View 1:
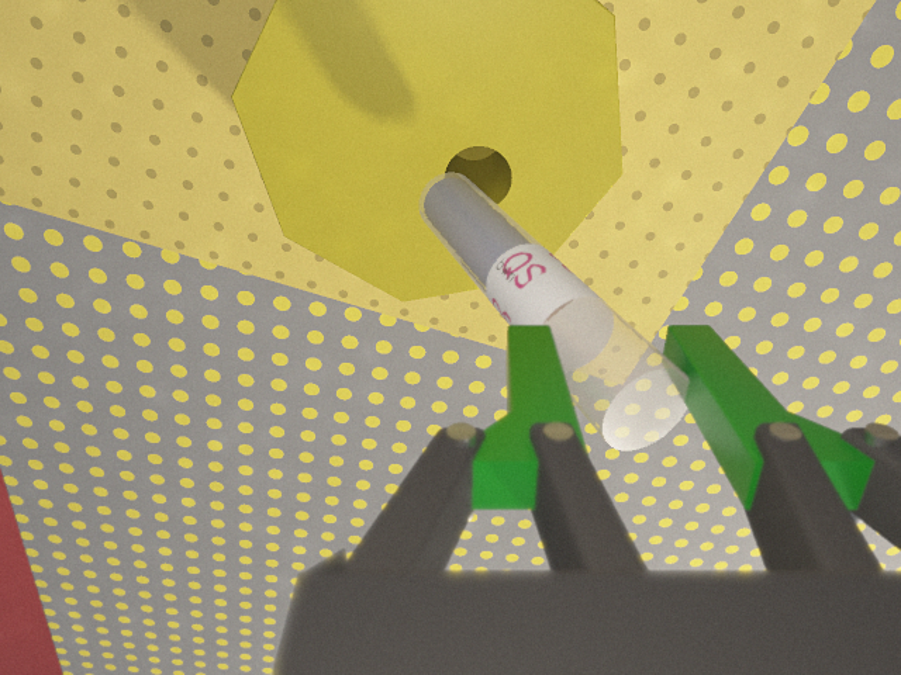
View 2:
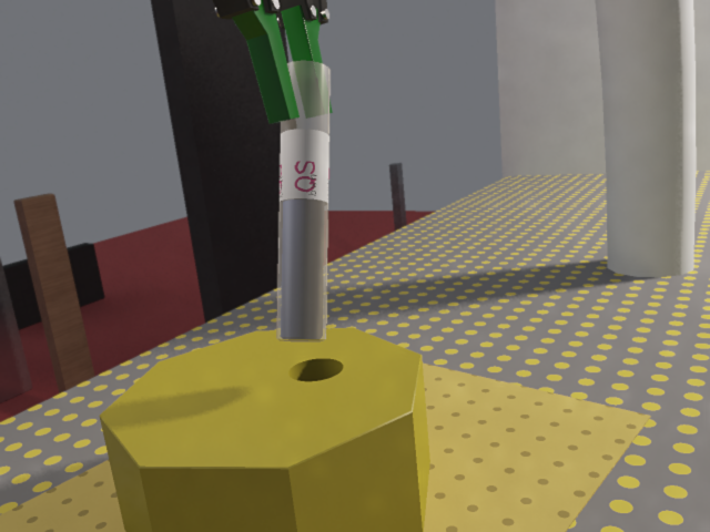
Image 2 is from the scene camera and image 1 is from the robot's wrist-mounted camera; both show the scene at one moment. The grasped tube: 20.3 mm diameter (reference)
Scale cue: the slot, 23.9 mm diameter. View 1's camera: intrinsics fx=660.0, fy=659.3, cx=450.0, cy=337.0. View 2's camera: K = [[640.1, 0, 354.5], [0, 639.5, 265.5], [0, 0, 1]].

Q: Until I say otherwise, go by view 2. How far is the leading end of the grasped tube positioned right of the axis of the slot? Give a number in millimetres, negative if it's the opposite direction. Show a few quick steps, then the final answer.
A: Tip at (301, 341), slot at (315, 369)
Gap along the axis ≈ 17.6 mm
Pushed straight in, it lands at (306, 380)
Its miss has a component of 10.8 px left
Scale that way ≈ 2.37 px/mm
Offset = 10.8 / 2.37 = 4.6 mm
=> -4.6
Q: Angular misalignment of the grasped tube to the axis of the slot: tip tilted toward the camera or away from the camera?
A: toward
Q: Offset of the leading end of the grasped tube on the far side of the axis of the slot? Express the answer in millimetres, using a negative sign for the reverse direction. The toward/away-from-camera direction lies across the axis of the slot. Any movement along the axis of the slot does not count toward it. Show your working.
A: View 2: tip at (301, 341), slot at (315, 369)
View 1: tip at (446, 201), slot at (478, 179)
Let g be the gap along the axis, d the offset away from view 2's camera, and s the offset to the right in view 2
s ≈ -4.6 mm
In view 2 it looks 12.2 mm out along the axis: 0.92 g + 0.4 d = 12.2
In view 1 it looks -10.9 mm across the axis (right is positive): 0.93 d + 0.37 s = -10.9
Solving: g = 17.6 mm, d = -9.9 mm
=> -9.9
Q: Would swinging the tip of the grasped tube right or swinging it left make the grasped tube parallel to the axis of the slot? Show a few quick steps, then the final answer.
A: Tip at (301, 341)
50 mm back along its center line: (303, 220)
If it were straight, that would be at (285, 221)
The difference has a component of 17.9 px right
At about 2.49 px/mm, that's 17.9 / 2.49 = 7.2 mm
Its back end leans asin(7.2 / 50) = 8° that way, so its tip points left
=> right
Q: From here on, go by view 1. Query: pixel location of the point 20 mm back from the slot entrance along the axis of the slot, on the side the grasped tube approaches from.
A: (479, 202)
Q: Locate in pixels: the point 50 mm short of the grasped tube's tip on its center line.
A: (510, 267)
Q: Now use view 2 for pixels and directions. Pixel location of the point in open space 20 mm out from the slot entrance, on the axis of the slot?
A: (310, 326)
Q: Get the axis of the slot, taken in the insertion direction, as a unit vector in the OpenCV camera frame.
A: [0.10, 0.96, 0.25]
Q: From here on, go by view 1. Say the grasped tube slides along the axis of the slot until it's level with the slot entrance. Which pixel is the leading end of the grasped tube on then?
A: (447, 180)
